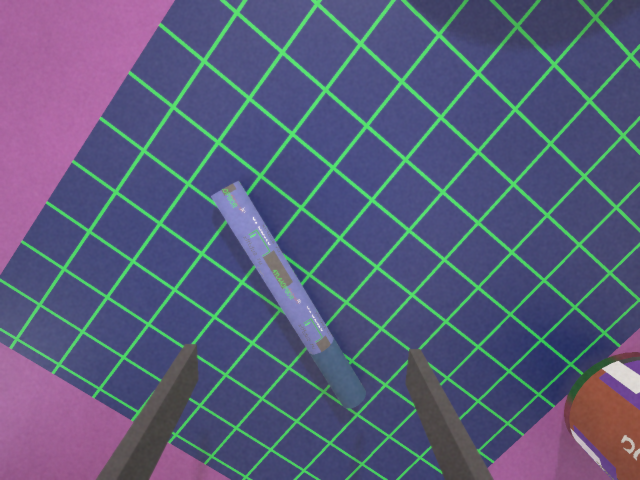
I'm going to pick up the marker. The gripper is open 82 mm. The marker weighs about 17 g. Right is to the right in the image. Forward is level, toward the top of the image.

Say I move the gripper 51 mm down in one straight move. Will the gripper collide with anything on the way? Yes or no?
No

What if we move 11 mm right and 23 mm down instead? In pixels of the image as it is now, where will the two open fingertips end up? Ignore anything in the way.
[238, 330] and [416, 335]

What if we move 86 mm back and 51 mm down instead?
[237, 440] and [375, 442]

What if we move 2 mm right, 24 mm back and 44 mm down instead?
[231, 353] and [385, 356]

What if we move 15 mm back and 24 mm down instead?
[217, 359] and [391, 362]

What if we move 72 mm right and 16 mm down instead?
[373, 337] and [555, 341]

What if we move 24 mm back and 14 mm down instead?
[212, 391] and [395, 394]

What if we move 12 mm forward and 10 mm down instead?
[204, 320] and [401, 325]

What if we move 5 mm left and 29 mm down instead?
[205, 324] and [379, 328]
